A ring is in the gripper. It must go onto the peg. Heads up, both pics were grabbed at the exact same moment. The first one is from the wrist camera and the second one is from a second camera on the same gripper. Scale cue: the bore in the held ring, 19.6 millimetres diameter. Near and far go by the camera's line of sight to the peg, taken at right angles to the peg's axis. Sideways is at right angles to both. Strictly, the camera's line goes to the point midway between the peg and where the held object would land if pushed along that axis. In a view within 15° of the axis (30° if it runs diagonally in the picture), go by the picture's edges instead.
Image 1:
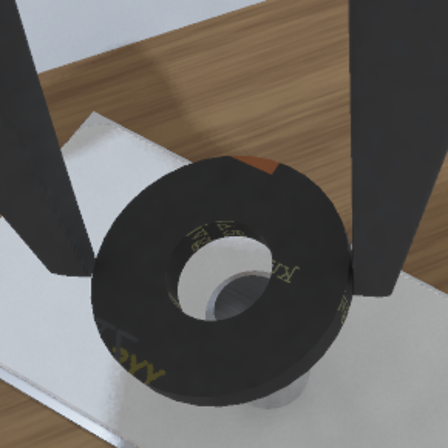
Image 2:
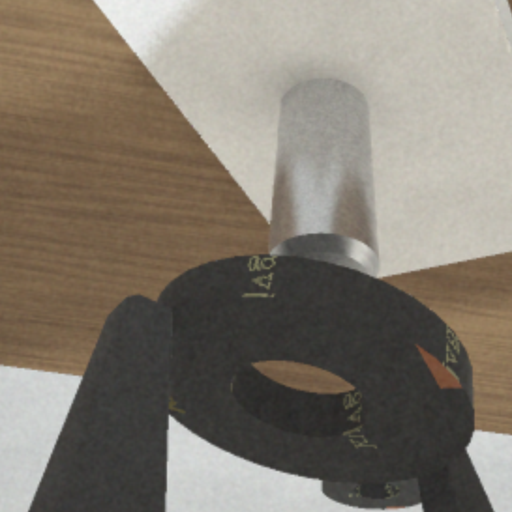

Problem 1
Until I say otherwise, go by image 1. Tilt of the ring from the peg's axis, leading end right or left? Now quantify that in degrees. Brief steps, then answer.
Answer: Leading end at (229, 283)
10 mm back along its center line: (211, 260)
If it were straight, that would be at (220, 258)
The difference has a component of 8.9 px left
At about 5.85 px/mm, that's 8.9 / 5.85 = 1.5 mm
Its back end leans asin(1.5 / 10) = 9° that way, so its leading end points right
So: right, 9 degrees
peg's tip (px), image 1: (251, 308)
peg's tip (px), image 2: (323, 277)
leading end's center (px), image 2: (306, 357)
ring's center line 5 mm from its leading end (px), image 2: (300, 391)
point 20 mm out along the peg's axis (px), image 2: (322, 410)
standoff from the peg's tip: 13.1 mm
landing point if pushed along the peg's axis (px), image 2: (308, 274)
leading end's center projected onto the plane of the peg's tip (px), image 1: (238, 312)
